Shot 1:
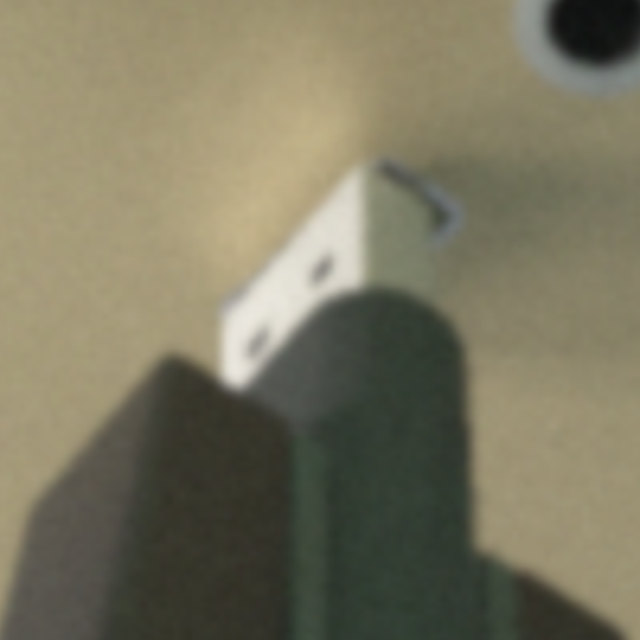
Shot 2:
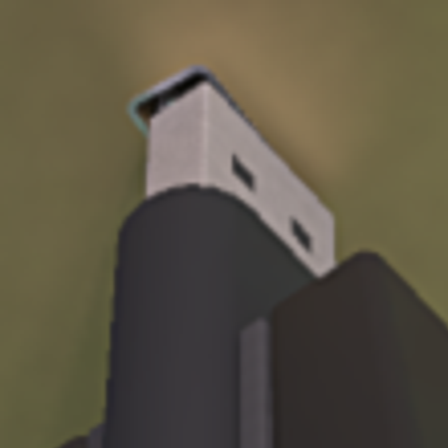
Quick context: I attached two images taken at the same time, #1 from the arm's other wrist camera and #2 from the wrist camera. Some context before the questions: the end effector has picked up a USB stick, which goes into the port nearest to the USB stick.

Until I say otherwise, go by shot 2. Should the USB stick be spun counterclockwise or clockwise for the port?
Clockwise
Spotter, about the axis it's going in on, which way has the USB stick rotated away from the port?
Counterclockwise
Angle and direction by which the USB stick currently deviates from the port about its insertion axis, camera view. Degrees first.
5° counterclockwise
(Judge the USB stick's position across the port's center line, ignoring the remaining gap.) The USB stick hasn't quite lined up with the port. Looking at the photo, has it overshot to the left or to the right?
It has overshot to the right.
